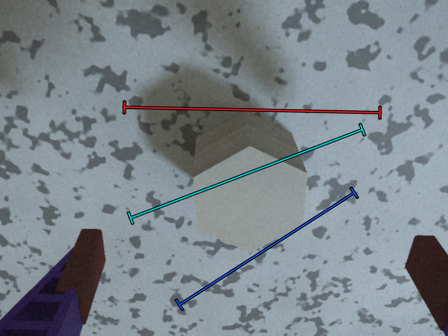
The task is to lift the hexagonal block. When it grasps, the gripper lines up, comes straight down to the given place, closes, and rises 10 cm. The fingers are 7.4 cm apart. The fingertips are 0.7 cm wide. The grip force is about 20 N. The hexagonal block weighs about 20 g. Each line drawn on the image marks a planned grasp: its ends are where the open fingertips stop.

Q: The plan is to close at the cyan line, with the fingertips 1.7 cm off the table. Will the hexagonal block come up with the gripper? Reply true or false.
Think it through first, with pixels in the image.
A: Open fingertips: (130, 218) and (362, 129)
Way in: clear.
The fingers overlap it by 0.9 cm from their tips.
Width at the pads: 3.4 cm
Once gripped, the pads press on it about 10° from head-on.
Weight: about 20 g
Center of mass: (246, 179), 0.4 cm horizontally from the middle of where it's gripped
The pads can hold that.
Answer: true
